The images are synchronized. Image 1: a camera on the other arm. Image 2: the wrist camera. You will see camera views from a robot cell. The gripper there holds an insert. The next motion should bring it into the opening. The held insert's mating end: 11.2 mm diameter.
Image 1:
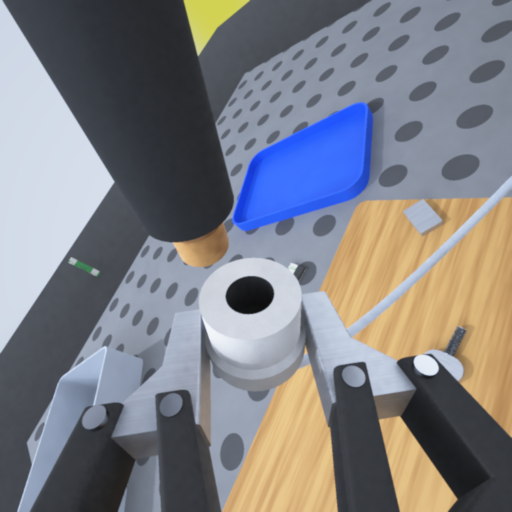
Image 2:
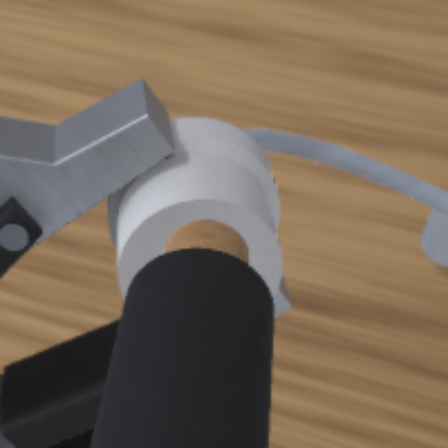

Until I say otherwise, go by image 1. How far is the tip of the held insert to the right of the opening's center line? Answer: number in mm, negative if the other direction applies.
-7.9

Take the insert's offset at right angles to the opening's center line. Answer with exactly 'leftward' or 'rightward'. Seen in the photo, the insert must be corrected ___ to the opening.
rightward

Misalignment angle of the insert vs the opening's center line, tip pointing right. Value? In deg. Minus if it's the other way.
5

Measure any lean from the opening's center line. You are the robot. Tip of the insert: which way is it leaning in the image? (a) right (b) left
a

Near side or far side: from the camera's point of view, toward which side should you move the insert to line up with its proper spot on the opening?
Near side

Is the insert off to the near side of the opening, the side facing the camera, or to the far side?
far

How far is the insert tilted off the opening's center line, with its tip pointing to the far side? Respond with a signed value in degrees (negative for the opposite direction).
7

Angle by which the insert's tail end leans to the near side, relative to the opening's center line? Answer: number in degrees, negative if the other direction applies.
7

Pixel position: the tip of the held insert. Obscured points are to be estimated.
(204, 247)

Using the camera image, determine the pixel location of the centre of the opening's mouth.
(249, 294)

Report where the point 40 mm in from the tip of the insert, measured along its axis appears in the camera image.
(116, 39)

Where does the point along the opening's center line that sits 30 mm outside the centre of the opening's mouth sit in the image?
(233, 181)

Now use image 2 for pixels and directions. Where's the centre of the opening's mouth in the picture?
(200, 272)

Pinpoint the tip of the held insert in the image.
(207, 255)

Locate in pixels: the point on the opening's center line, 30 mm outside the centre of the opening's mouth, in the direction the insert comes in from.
(216, 409)

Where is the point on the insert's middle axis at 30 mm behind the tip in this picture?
(185, 407)

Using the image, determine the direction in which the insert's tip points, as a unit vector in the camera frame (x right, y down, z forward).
[0.13, -0.67, 0.73]

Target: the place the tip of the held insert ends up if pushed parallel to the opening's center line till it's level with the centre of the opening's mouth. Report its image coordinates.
(201, 211)

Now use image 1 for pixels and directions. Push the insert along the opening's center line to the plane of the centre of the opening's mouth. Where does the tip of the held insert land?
(213, 281)
